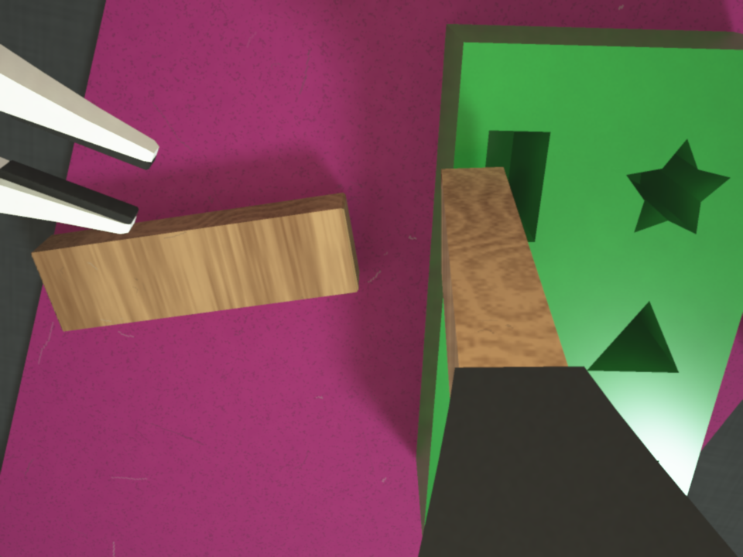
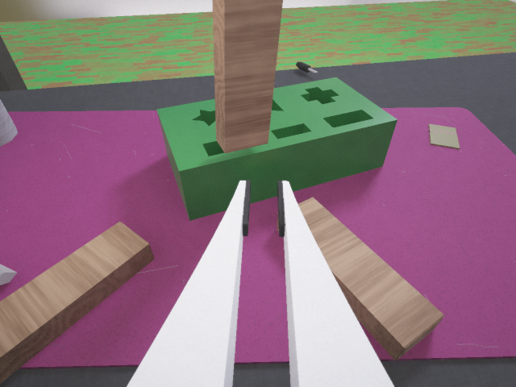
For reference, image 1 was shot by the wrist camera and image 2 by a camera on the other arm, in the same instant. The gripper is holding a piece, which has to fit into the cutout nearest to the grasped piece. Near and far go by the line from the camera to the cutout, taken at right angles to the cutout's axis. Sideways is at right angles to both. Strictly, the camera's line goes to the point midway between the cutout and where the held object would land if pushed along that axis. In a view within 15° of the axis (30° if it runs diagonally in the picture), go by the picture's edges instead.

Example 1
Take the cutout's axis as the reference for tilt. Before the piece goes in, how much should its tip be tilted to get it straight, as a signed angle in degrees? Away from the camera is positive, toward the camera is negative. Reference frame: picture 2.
-2°
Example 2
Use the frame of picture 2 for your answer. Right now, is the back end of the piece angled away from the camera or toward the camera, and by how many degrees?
Toward the camera, 2 degrees
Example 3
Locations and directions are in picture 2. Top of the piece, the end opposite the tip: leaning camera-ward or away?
Camera-ward
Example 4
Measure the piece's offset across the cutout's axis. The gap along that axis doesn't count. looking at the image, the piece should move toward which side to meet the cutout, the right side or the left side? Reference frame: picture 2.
the left side
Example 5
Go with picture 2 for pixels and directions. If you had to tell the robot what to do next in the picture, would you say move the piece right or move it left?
I'd say move it left.
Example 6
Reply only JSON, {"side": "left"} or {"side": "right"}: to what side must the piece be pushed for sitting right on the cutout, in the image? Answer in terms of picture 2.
{"side": "left"}
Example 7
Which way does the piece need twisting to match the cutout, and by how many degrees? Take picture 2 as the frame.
Clockwise, 4°
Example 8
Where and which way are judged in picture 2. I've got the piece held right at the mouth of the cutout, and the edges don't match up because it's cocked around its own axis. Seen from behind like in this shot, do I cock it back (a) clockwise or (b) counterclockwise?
a
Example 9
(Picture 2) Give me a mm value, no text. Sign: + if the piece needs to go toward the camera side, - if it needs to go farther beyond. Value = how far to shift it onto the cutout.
-9.9
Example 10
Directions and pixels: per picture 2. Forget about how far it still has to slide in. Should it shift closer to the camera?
No
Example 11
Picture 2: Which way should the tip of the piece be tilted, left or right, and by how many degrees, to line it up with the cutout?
Right, 4 degrees
